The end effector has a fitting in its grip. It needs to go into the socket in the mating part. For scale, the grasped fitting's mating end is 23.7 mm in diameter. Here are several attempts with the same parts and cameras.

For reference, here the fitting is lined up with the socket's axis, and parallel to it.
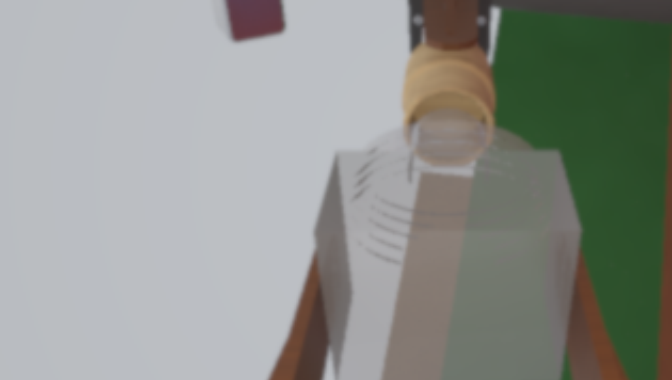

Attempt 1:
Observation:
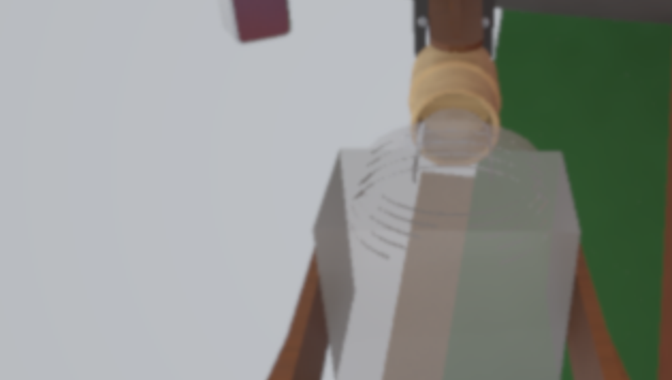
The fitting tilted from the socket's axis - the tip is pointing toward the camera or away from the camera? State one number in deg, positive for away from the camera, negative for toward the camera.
0

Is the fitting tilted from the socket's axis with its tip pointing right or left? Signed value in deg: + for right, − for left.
2
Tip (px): (454, 139)
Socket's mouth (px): (455, 130)
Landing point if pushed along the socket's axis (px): (454, 124)
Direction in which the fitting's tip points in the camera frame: [-0.02, -0.54, 0.84]

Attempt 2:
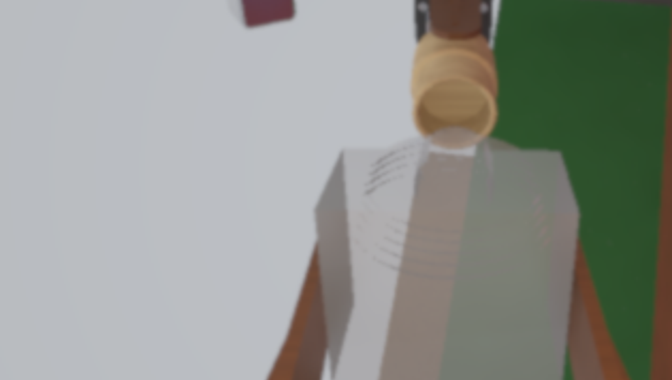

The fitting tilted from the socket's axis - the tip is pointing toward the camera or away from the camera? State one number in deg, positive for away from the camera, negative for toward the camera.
9

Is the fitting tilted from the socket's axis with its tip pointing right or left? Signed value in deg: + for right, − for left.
2
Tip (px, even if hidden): (455, 159)
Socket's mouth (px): (454, 114)
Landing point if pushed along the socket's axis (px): (454, 120)
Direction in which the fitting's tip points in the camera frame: [-0.02, -0.43, 0.90]

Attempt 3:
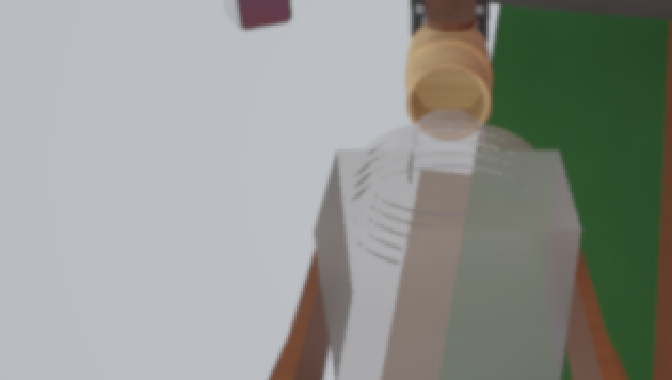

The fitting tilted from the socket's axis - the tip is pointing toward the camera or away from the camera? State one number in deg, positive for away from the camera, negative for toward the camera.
0

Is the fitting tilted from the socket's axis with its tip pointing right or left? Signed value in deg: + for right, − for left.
0
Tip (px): (448, 139)
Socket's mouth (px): (448, 104)
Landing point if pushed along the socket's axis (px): (448, 105)
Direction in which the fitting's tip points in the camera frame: [-0.05, -0.54, 0.84]
